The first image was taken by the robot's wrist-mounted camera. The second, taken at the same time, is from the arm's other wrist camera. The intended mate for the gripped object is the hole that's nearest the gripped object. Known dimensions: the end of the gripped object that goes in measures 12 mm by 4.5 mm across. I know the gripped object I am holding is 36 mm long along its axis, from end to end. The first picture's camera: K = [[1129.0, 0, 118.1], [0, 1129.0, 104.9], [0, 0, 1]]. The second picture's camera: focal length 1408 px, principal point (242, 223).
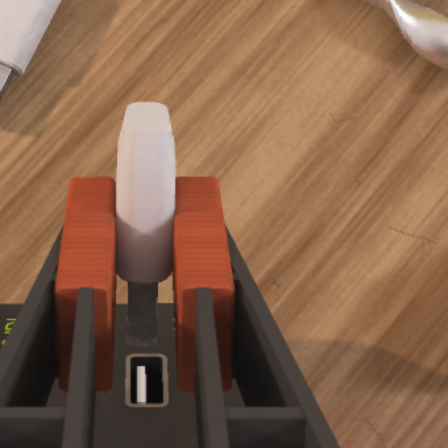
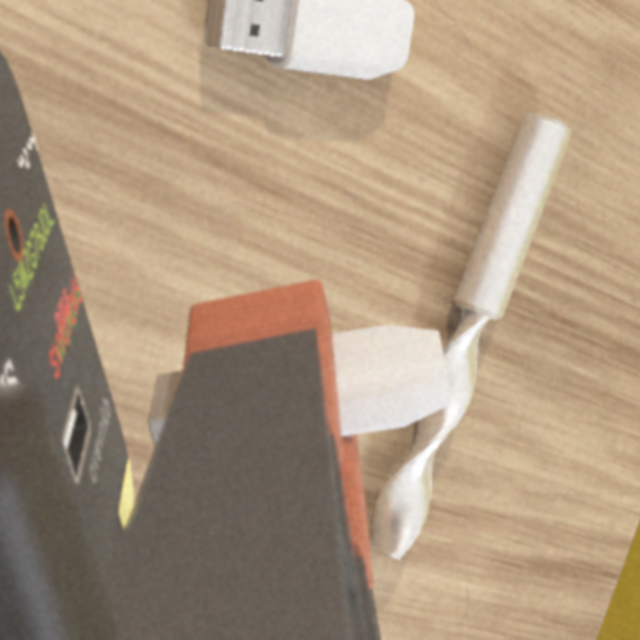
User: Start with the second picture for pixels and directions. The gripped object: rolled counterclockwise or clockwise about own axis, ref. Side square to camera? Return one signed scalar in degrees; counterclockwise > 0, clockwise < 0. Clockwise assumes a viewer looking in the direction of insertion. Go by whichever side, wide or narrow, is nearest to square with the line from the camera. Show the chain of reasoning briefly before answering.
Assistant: Across its tip, its midline runs from (152, 396) to (159, 427)
Square to the camera, that would run from (153, 394) to (158, 430)
So it's rolled about 29° counterclockwise
Answer: +29
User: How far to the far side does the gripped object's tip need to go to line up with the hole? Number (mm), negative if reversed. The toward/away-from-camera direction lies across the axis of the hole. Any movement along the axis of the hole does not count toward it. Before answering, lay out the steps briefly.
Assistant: The second picture: tip at (156, 412), hole at (76, 433)
The first picture: tip at (141, 324), hole at (146, 379)
Let g be the gap along the axis, d the offset away from the second picture's camera, and s the offset downward in the second picture
s ≈ -0.8 mm
In the second picture it looks 10.0 mm out along the axis: 0.97 g + 0.24 d = 10.0
In the first picture it looks -0.8 mm across the axis (right is positive): 0.47 d + 0.88 s = -0.8
Solving: g = 10.4 mm, d = -0.2 mm
Answer: +0.2
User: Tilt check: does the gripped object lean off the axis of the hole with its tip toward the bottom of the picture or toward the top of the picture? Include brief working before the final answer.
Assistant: Tip at (156, 412)
30 mm back along its center line: (395, 374)
If it were straight, that would be at (394, 365)
The difference has a component of 8.6 px toward the bottom of the picture
At about 8.27 px/mm, that's 8.6 / 8.27 = 1.0 mm
Its tail end leans asin(1.0 / 30) = 2° that way, so its tip points toward the top of the picture
Answer: Up
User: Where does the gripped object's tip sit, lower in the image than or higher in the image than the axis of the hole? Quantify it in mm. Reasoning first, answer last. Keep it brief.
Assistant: Tip at (156, 412), hole at (76, 433)
Gap along the axis ≈ 10.4 mm
Pushed straight in, it lands at (75, 427)
Its miss has a component of 6.1 px toward the top of the picture
Scale that way ≈ 8.07 px/mm
Offset = 6.1 / 8.07 = 0.8 mm
Answer: 0.8 mm higher
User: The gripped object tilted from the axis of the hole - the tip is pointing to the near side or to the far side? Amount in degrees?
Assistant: 0 deg
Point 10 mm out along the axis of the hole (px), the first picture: (146, 327)
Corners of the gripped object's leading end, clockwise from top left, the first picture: (127, 303), (155, 303), (156, 347), (126, 346)
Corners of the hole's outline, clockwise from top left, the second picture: (77, 390), (88, 425), (75, 479), (64, 442)
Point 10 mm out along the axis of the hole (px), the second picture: (154, 418)
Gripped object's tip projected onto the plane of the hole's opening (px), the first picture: (141, 379)
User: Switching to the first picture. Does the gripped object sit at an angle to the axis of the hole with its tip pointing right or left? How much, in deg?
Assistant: 2 deg left
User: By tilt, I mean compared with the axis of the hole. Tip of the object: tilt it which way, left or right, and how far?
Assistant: 2° to the right
